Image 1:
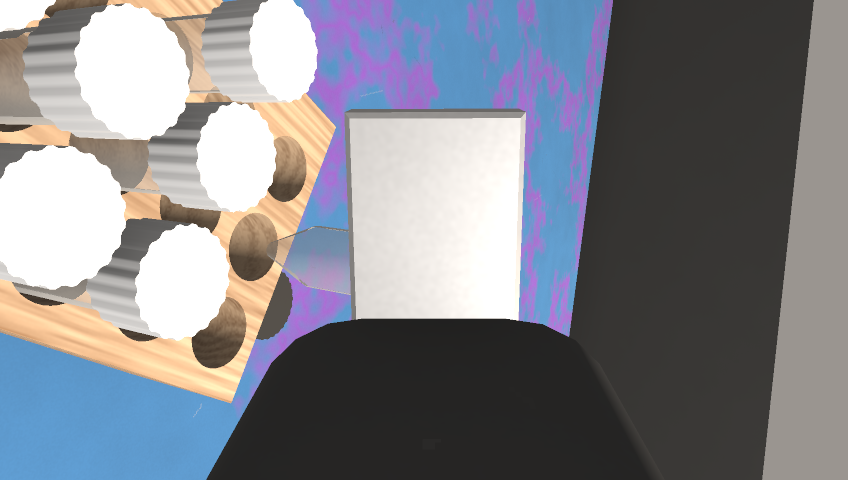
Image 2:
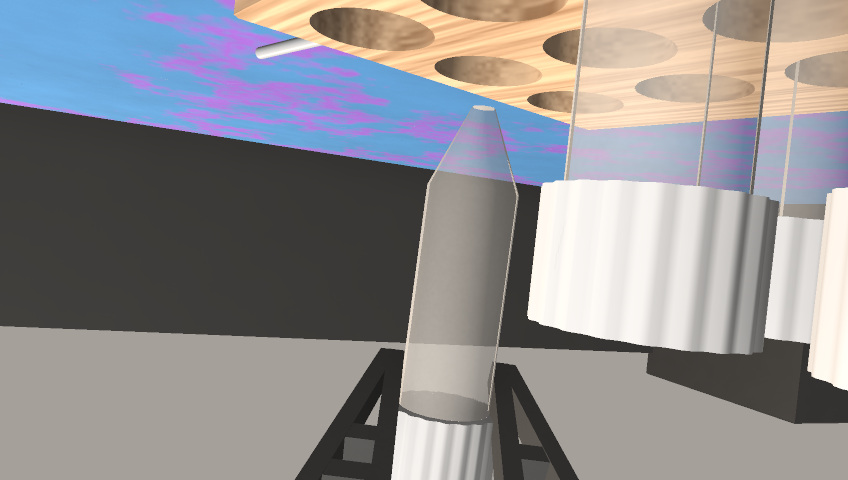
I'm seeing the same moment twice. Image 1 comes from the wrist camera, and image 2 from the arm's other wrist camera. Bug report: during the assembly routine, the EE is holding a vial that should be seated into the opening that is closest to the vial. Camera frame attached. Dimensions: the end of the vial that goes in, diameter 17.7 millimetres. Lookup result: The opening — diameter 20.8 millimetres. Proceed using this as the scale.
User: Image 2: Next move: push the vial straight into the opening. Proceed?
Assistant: Yes. It's lined up and straight, so push it straight in.
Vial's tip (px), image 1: [271, 249]
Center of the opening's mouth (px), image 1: [254, 247]
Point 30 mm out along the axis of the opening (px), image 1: [335, 258]
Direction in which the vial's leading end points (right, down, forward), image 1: [-0.88, -0.12, 0.45]
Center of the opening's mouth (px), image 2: [487, 72]
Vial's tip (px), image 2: [484, 108]
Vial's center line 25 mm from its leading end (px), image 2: [466, 237]
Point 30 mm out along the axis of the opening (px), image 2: [470, 227]
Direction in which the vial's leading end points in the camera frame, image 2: [0.13, -0.99, -0.01]
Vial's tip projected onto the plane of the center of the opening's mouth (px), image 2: [487, 71]
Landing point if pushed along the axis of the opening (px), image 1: [253, 247]
